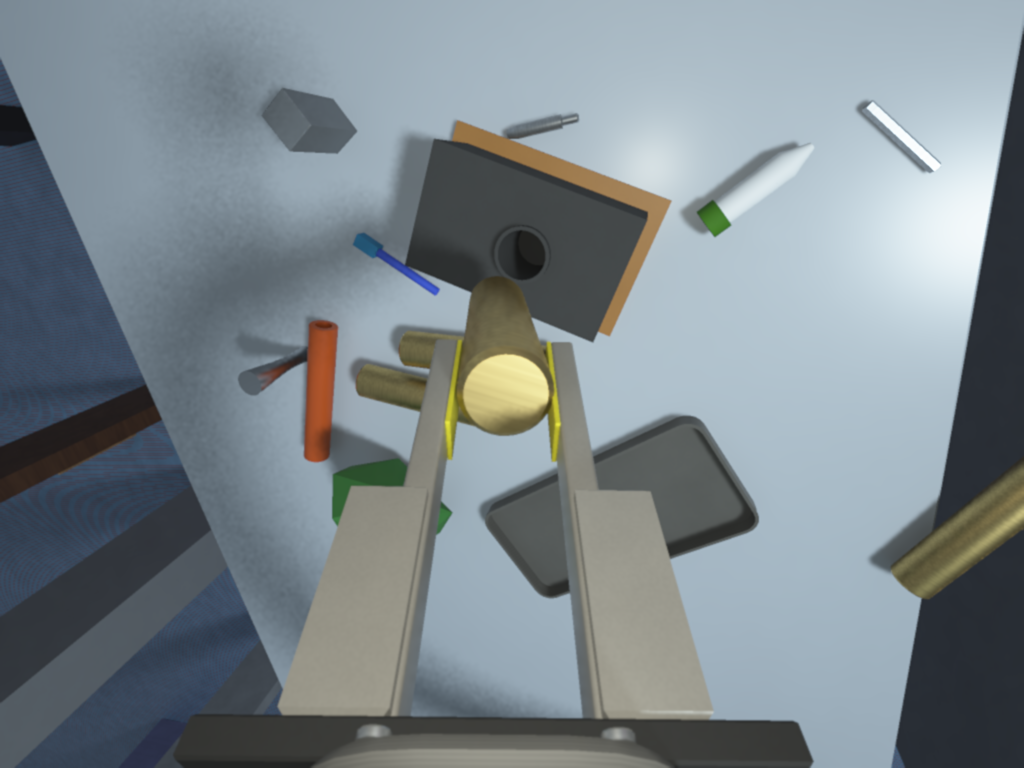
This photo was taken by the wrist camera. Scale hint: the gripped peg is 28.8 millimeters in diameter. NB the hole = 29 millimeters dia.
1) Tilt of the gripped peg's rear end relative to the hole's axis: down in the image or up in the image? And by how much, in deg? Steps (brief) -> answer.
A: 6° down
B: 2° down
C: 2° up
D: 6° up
Tip at [497, 303]
50 mm back along its center line: [499, 328]
If it were straight, that would be at [465, 331]
The difference has a component of 3.7 px up in the image
At about 2.23 px/mm, that's 3.7 / 2.23 = 1.7 mm
Its rear end leans asin(1.7 / 50) = 2° that way, so its tip points down in the image
Answer: C

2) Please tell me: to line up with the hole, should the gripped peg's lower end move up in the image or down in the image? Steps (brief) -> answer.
Tip at [497, 303], hole at [521, 255]
Gap along the axis ≈ 45.7 mm
Pushed straight in, it lands at [517, 284]
Its miss has a component of 29.4 px down in the image
Scale that way ≈ 1.69 px/mm
Offset = 29.4 / 1.69 = 17.4 mm
Answer: Up

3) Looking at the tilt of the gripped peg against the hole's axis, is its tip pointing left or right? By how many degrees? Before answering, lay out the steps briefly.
Tip at [497, 303]
50 mm back along its center line: [499, 328]
If it were straight, that would be at [465, 331]
The difference has a component of 33.1 px right
At about 2.23 px/mm, that's 33.1 / 2.23 = 14.8 mm
Its rear end leans asin(14.8 / 50) = 17° that way, so its tip points left
Answer: 17° left
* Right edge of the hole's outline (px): [545, 256]
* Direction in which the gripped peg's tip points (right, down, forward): [-0.05, -0.36, 0.93]
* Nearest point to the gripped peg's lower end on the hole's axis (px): [500, 269]
